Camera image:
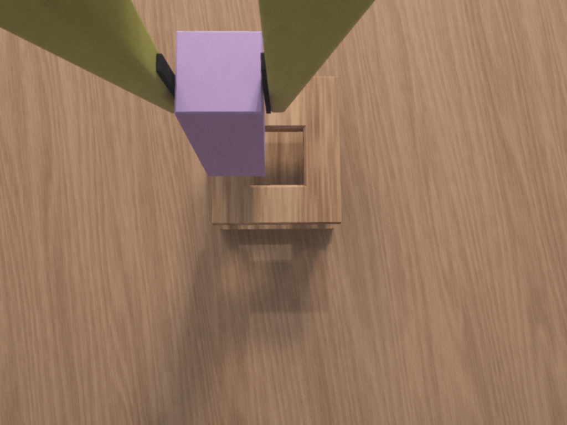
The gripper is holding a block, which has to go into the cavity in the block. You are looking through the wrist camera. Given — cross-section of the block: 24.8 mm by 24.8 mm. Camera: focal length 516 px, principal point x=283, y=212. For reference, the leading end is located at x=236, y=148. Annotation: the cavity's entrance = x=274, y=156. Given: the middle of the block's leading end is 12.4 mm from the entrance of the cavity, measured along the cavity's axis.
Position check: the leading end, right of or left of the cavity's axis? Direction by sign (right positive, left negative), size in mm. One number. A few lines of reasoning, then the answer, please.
Leading end at x=236, y=148, cavity at x=274, y=156
Gap along the axis ≈ 12.4 mm
Pushed straight in, it lands at x=238, y=155
Its miss has a component of 36.1 px left
Scale that way ≈ 2.15 px/mm
Offset = 36.1 / 2.15 = 16.8 mm
Answer: -16.8
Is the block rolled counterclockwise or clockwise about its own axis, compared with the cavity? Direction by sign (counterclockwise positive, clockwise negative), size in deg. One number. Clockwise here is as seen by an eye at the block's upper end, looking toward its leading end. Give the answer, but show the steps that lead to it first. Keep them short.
Across its leading end, its midline runs from x=209, y=148 to x=263, y=148
Matched to the cavity, that would run from x=209, y=148 to x=263, y=148
So it's rolled about 0°
Answer: 0
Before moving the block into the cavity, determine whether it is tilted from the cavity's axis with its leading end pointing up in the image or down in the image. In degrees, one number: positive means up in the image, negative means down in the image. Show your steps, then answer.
Leading end at x=236, y=148
50 mm back along its center line: x=227, y=109
If it were straight, that would be at x=225, y=114
The difference has a component of 4.6 px up in the image
At about 2.82 px/mm, that's 4.6 / 2.82 = 1.6 mm
Its upper end leans asin(1.6 / 50) = 2° that way, so its leading end points down in the image
Answer: -2
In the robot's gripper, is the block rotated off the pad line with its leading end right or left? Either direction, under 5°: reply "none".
none
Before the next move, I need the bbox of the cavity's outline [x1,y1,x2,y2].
[245, 127, 304, 185]
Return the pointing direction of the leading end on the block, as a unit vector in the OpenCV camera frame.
[-0.03, 0.15, 0.99]
